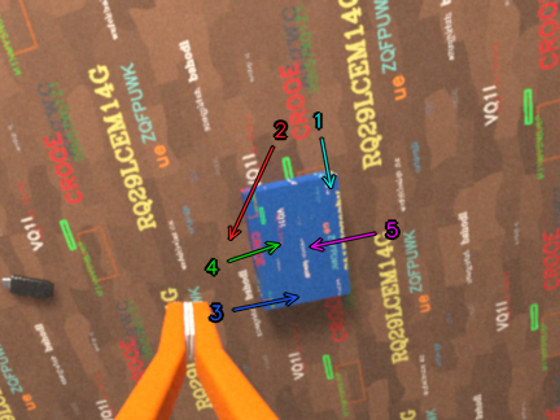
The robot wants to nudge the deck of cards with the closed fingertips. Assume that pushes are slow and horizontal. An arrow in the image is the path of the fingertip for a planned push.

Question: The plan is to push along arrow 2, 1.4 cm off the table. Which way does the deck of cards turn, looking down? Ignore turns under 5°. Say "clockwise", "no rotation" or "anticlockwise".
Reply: anticlockwise
